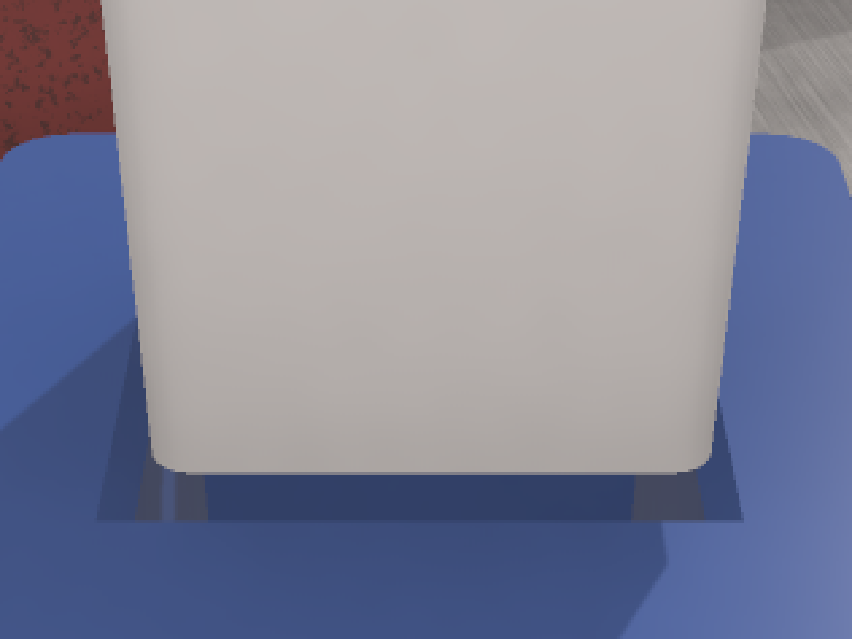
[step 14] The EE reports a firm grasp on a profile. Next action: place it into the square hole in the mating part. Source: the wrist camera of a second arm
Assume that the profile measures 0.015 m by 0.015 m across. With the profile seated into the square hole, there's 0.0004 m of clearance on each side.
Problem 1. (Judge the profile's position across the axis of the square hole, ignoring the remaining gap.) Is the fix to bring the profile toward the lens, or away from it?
Away from the lens, 1.5 mm.
